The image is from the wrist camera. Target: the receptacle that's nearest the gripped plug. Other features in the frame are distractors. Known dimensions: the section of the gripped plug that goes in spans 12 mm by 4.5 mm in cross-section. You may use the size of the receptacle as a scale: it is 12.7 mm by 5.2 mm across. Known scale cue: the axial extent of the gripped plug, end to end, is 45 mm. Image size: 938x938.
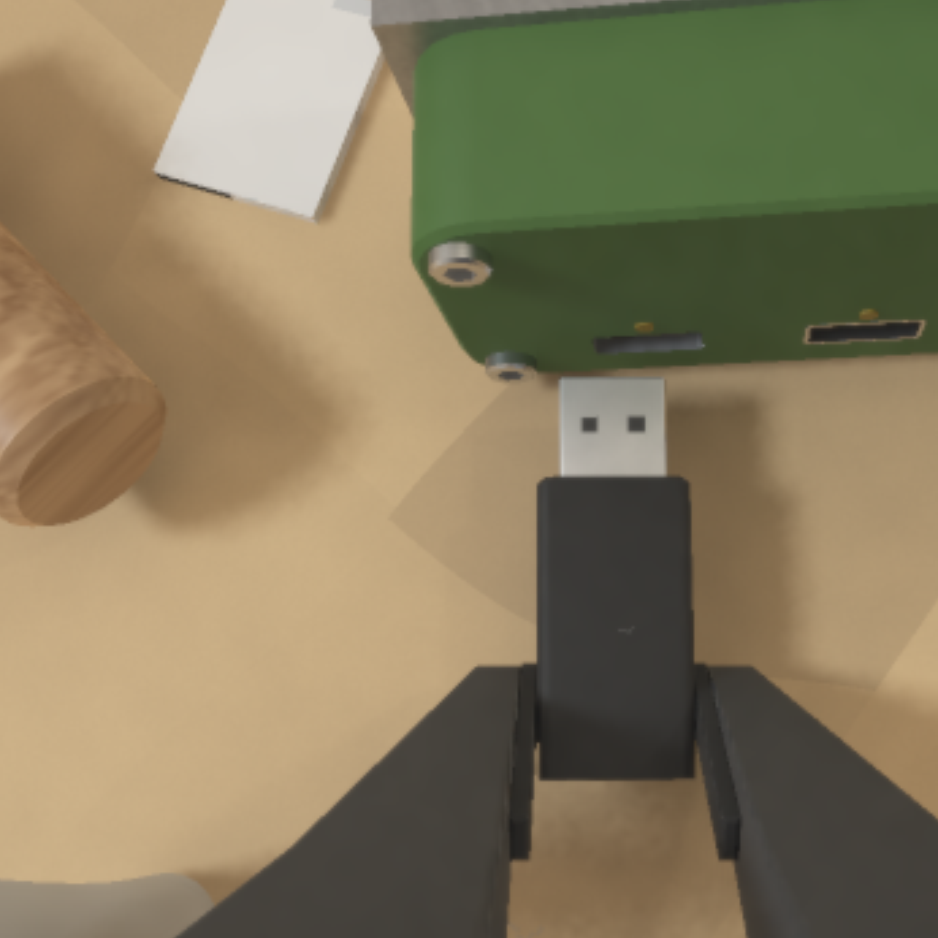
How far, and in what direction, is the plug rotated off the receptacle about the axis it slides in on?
7 degrees clockwise

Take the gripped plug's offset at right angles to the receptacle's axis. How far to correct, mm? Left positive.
-4.3 mm

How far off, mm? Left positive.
4.3 mm

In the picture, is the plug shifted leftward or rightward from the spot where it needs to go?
It's shifted leftward.
